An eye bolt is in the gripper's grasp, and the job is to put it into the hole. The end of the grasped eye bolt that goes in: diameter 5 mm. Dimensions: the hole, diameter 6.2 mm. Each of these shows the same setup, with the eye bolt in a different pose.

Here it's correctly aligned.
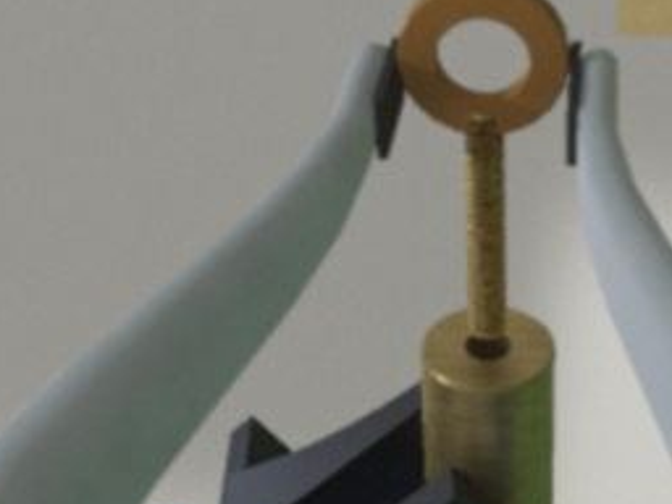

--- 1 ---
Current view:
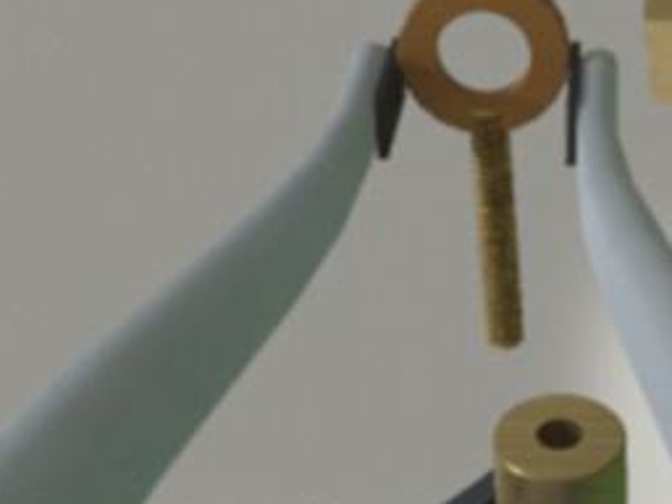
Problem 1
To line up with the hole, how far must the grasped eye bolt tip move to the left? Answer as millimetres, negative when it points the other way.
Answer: -6.1

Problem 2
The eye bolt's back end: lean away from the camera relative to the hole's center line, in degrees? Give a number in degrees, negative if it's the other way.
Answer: 2

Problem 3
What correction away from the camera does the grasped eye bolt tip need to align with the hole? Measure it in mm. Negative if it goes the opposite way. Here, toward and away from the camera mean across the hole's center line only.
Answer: -0.6

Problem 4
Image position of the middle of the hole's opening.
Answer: [559, 434]
